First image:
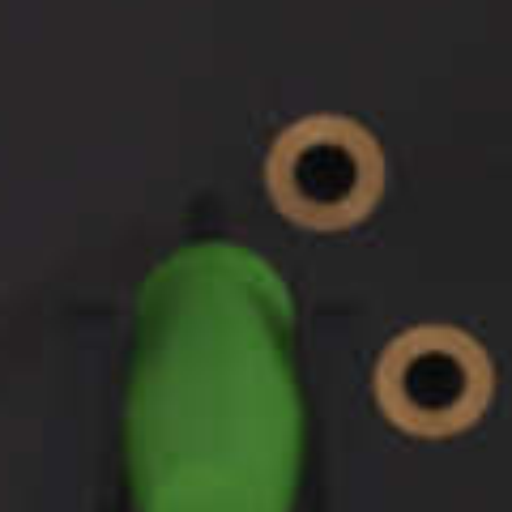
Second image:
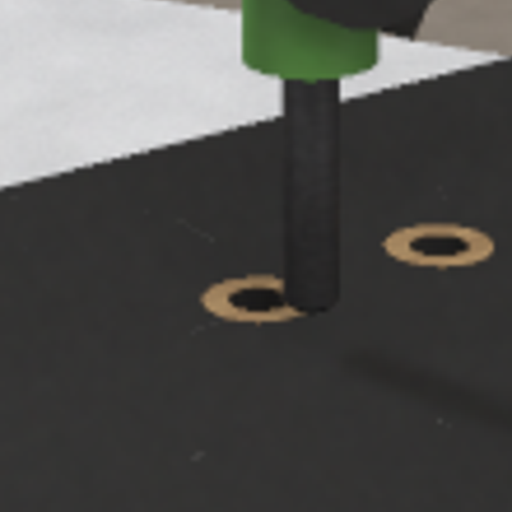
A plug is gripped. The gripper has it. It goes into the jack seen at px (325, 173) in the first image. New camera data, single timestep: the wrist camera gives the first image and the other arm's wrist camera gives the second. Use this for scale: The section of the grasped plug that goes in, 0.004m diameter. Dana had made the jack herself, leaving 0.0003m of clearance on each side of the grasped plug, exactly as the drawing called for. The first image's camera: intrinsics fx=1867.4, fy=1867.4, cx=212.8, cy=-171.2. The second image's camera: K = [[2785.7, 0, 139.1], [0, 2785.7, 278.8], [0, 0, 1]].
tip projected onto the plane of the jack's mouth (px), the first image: (212, 204)
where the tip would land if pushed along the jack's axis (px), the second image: (310, 340)
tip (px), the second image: (311, 305)
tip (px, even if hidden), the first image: (212, 217)
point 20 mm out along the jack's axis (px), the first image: (345, 279)
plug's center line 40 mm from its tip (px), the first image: (213, 500)
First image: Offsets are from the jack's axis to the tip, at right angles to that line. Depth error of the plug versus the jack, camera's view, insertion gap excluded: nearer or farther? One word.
farther
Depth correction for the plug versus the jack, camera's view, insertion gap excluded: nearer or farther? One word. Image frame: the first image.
nearer
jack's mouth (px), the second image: (259, 299)
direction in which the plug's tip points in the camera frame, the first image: [0.00, -0.13, 0.99]
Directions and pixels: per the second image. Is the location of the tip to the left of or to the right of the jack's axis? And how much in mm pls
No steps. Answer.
right, 3.6 mm
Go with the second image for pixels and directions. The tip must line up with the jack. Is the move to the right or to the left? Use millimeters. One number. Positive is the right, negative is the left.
-3.6
